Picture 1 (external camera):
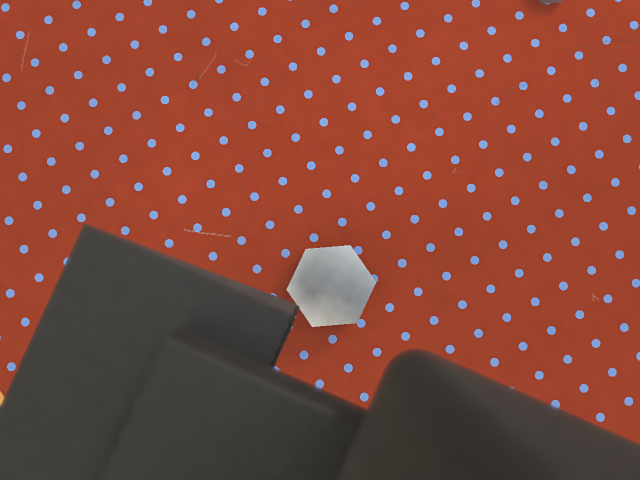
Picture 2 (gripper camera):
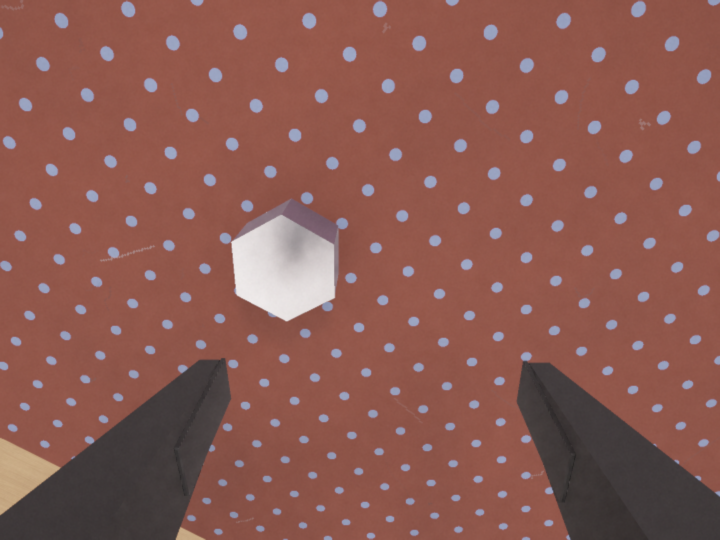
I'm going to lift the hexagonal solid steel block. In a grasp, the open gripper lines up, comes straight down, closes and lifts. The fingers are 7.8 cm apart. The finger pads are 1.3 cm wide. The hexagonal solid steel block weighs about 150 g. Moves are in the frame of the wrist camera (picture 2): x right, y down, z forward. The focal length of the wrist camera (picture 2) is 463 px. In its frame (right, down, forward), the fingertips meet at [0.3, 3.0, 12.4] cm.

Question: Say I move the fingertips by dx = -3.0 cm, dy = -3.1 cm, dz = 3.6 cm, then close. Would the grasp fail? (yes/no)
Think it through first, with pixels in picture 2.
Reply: Open fingertips: [170, 266] and [394, 266]
Their height above the table: 1.5 cm
Way in: clear.
The fingers overlap it by 0.5 cm from their tips.
Width at the pads: 3.3 cm
Once gripped, the pads press on it head-on.
Weight: about 150 g
Center of mass: [289, 259], 0.1 cm horizontally from the middle of where it's gripped
The pads can hold that.
Answer: no

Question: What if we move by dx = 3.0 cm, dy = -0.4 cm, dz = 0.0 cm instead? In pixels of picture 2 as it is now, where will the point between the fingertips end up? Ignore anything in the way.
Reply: [483, 365]

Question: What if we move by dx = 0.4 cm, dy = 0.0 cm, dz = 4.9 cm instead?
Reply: [381, 348]
